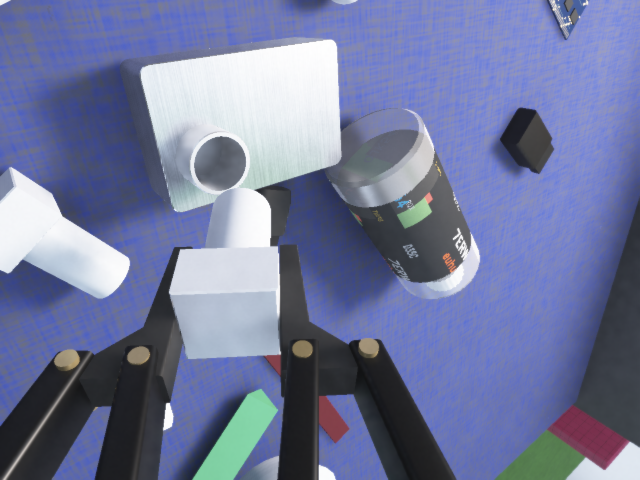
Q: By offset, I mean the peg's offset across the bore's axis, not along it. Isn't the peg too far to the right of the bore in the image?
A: No
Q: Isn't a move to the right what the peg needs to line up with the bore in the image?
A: Yes
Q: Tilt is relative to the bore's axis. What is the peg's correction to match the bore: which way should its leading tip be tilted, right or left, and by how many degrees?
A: Left, 30.1 degrees
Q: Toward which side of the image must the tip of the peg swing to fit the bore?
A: Left
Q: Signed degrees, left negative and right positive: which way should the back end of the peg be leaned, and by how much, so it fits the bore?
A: +30.1°
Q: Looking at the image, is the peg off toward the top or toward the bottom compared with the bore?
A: It's off toward the bottom of the image.
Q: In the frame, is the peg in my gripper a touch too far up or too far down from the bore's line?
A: down
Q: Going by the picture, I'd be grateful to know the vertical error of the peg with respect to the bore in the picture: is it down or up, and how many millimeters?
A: Down, 12 mm
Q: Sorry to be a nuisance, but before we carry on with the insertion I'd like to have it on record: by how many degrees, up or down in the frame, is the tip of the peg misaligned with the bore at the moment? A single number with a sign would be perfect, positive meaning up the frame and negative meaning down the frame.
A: +12.1°
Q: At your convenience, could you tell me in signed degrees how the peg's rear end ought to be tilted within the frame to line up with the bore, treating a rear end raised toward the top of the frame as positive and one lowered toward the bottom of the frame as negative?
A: +12.1°
